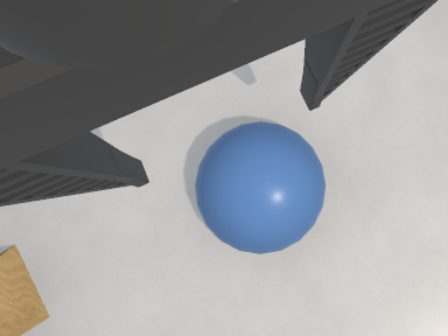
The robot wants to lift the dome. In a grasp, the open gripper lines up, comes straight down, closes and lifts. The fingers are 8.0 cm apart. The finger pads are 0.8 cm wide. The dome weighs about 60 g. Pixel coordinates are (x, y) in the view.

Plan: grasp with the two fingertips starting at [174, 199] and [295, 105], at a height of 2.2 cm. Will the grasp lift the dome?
No.
